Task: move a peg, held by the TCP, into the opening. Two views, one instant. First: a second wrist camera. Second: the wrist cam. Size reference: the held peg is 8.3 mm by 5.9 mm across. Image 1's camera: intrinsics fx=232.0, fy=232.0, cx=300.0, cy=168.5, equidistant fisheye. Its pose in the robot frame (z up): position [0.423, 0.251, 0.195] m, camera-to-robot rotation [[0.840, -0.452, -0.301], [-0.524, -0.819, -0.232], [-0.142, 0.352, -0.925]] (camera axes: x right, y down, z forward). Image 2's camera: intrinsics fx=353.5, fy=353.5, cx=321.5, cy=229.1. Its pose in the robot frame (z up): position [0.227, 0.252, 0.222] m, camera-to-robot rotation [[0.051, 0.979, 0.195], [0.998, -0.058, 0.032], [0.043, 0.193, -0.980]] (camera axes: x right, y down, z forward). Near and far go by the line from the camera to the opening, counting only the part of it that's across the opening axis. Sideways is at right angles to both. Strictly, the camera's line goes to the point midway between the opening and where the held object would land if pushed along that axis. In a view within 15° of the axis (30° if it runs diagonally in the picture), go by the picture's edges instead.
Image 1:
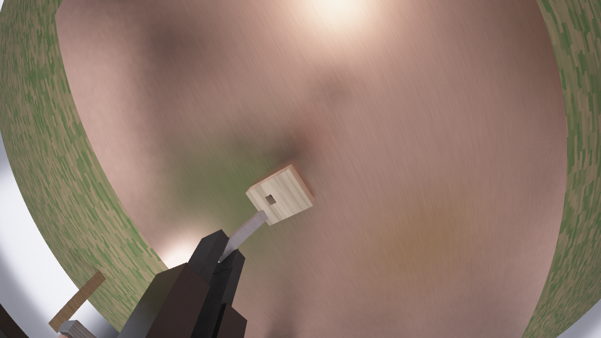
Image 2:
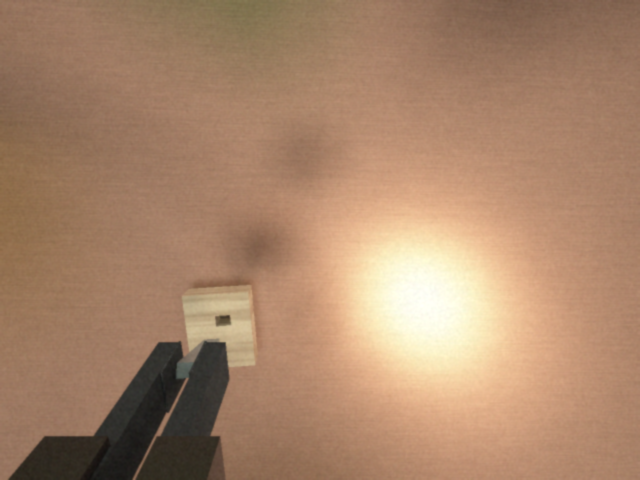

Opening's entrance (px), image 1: (270, 200)
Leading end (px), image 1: (263, 214)
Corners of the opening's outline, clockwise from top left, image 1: (264, 197), (270, 194), (276, 202), (270, 205)
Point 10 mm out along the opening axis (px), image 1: (267, 205)
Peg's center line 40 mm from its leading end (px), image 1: (231, 243)
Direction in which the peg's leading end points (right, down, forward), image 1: [0.47, -0.38, 0.80]
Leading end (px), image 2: (211, 344)
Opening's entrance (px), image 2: (222, 321)
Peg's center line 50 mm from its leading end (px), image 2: (192, 365)
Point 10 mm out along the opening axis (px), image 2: (218, 328)
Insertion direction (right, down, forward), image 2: [-0.04, -0.19, 0.98]
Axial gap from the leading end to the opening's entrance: 26.5 mm
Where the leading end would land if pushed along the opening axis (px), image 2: (222, 322)
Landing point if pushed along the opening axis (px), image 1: (271, 199)
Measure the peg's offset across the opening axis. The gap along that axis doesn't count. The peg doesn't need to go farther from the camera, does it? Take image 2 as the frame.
No, it doesn't.
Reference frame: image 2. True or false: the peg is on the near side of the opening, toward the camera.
False
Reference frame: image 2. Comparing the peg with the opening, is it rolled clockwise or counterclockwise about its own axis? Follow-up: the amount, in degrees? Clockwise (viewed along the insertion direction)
Clockwise, 3 deg
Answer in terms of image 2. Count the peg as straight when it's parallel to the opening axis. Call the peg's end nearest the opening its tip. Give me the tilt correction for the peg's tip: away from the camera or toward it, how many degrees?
Toward the camera, 20°
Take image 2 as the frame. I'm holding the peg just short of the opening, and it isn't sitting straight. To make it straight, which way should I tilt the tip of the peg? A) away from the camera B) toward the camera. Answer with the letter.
B
